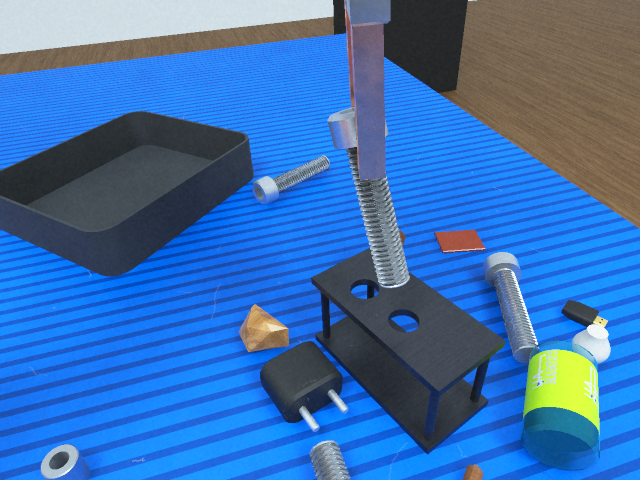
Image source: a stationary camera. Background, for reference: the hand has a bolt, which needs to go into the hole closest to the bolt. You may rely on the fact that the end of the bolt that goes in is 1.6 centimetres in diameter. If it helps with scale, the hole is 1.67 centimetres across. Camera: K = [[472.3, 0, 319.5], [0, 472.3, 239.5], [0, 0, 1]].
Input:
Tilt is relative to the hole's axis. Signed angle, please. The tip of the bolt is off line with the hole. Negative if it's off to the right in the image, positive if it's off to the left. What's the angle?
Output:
-15°
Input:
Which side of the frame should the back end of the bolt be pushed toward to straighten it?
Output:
Right
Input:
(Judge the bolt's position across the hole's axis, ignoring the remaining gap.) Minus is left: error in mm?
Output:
-6.3 mm
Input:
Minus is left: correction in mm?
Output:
6.3 mm
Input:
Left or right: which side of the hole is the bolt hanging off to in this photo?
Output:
left
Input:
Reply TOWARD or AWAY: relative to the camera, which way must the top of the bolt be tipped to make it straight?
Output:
TOWARD
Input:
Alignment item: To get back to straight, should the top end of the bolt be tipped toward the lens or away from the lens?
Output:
The top end should be tipped 13° toward the lens.
